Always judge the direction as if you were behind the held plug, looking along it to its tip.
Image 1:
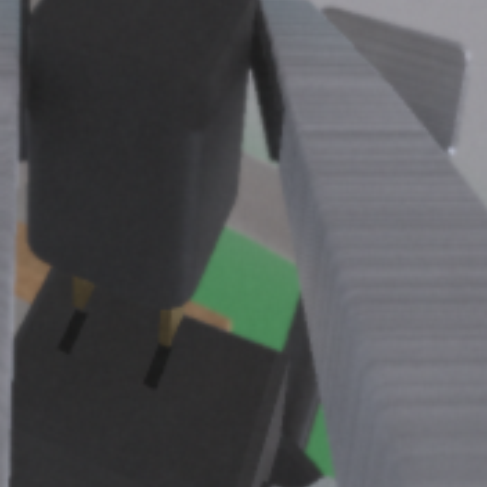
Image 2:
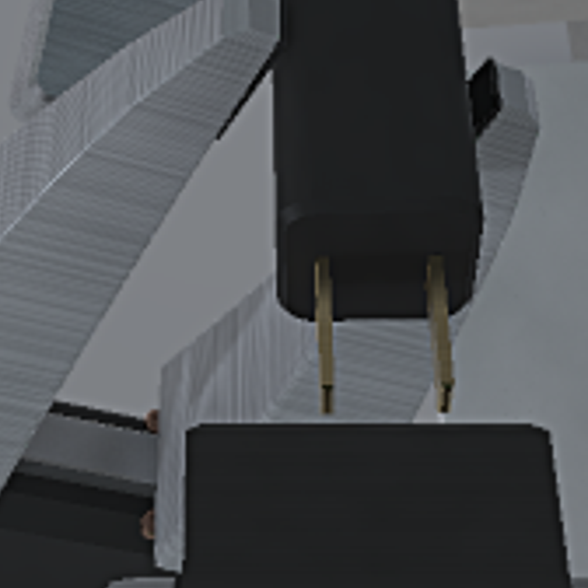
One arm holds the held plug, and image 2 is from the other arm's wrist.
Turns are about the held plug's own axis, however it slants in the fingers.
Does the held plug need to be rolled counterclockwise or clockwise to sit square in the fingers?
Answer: Counterclockwise
